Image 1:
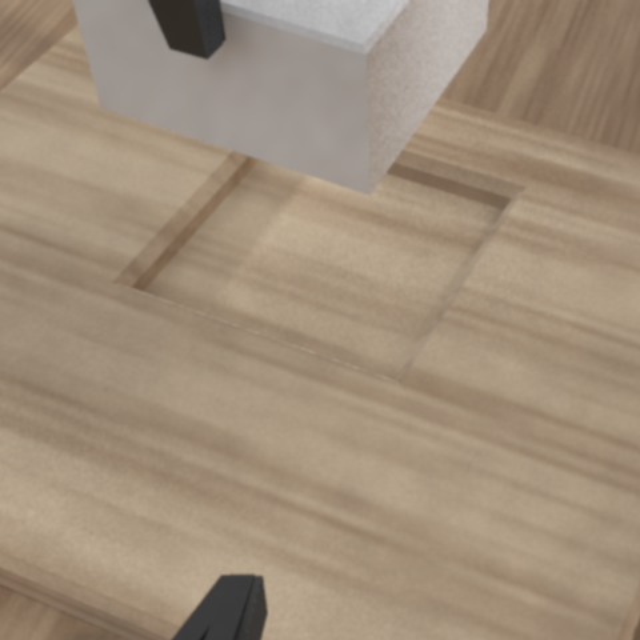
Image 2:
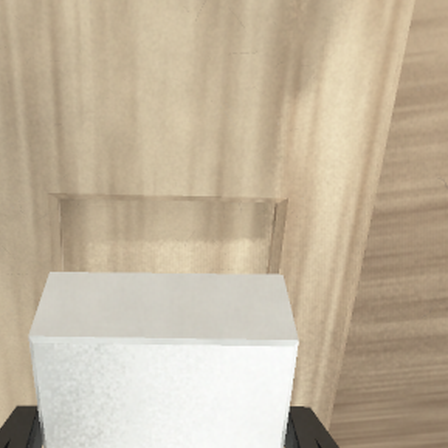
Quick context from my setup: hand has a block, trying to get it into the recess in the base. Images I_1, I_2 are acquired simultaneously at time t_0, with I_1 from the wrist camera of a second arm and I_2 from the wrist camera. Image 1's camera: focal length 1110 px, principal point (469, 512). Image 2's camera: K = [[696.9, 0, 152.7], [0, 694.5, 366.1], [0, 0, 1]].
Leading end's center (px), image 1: (302, 71)
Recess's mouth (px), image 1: (328, 232)
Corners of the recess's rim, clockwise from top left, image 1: (274, 117), (512, 189), (394, 371), (128, 278)
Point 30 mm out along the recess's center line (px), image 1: (314, 84)
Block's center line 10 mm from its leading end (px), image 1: (297, 12)
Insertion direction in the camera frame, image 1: [-0.03, 0.58, 0.81]
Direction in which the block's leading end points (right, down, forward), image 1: [-0.05, 0.55, 0.83]
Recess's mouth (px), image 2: (164, 301)
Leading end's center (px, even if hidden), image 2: (165, 365)
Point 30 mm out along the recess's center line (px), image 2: (164, 368)
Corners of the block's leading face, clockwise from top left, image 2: (54, 273), (278, 276), (259, 443), (71, 439)
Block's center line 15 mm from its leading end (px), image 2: (163, 410)
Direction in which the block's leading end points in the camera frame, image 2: [0.04, -0.59, 0.81]
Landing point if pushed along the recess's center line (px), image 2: (165, 294)
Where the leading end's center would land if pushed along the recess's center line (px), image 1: (318, 229)
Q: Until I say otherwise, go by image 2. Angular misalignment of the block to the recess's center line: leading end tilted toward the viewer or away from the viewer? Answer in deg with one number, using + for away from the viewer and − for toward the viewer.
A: -1.9
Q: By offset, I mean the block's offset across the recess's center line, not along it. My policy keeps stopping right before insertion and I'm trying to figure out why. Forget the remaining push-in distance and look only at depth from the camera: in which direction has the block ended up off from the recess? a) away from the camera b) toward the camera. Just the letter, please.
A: b
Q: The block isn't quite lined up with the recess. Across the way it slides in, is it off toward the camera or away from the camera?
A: toward
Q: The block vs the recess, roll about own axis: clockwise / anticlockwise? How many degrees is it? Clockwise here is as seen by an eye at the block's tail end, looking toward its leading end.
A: 1.2 deg anticlockwise
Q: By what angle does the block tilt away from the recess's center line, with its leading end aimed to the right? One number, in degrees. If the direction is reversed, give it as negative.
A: 1.4
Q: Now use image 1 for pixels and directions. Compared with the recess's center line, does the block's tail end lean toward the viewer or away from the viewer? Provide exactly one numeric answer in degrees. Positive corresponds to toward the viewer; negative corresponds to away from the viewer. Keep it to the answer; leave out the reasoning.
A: 2.2
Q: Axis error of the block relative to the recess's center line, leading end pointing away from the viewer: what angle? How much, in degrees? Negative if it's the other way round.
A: 2.2
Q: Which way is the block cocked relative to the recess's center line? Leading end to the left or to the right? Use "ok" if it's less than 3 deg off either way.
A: ok
